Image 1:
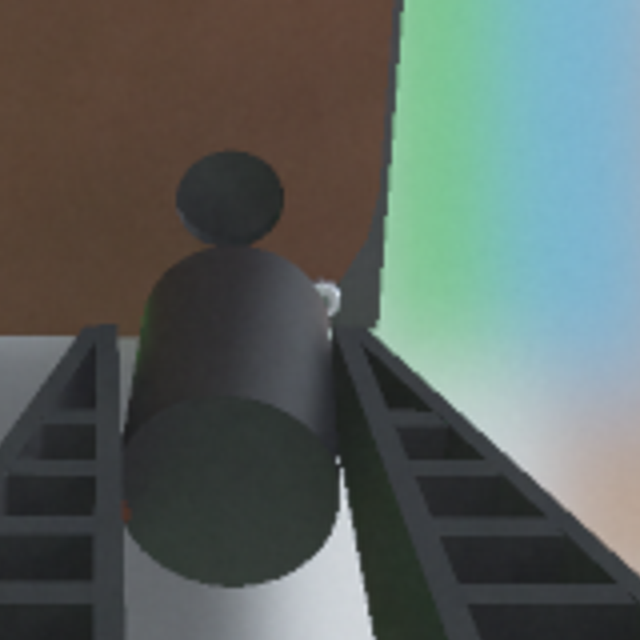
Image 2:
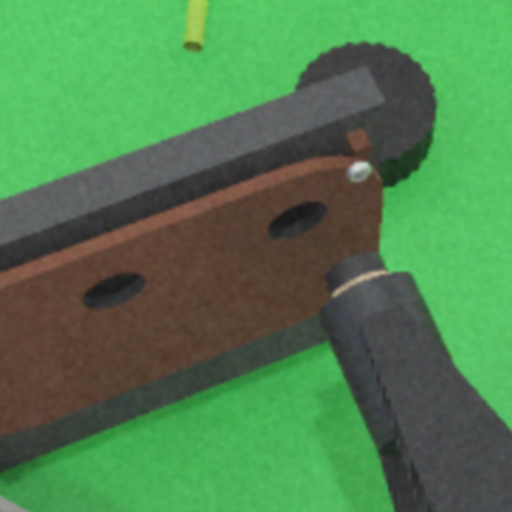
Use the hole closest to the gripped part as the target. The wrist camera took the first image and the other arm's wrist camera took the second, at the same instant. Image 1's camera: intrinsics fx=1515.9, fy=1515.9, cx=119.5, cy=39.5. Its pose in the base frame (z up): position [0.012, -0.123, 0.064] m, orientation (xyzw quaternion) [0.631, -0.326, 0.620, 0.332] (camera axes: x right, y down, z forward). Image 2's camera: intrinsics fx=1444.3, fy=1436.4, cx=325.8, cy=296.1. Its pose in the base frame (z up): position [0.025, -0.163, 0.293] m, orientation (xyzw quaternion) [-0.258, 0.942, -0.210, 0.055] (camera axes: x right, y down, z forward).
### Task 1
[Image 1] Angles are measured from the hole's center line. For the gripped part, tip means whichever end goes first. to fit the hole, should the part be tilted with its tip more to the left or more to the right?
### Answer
left
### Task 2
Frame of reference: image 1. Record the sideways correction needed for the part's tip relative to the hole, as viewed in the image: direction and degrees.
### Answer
Left, 5°
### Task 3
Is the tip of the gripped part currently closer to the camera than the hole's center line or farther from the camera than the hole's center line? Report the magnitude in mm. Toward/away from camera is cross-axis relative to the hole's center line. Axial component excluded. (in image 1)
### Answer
4.8 mm farther
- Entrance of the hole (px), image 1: (230, 200)
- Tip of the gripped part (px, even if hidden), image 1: (237, 299)
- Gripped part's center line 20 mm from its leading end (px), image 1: (231, 413)
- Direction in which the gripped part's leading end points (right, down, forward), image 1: [0.10, -0.32, 0.94]
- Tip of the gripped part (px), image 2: (351, 267)
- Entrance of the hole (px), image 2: (297, 220)
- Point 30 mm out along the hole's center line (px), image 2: (369, 368)
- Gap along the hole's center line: 12.0 mm
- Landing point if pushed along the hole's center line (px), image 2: (323, 210)
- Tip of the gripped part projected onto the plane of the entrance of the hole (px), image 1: (230, 242)
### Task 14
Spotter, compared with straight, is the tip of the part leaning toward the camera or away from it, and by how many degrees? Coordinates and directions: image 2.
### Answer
Toward the camera, 5°
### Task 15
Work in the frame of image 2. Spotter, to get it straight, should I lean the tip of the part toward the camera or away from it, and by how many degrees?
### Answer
Away from the camera, 5°
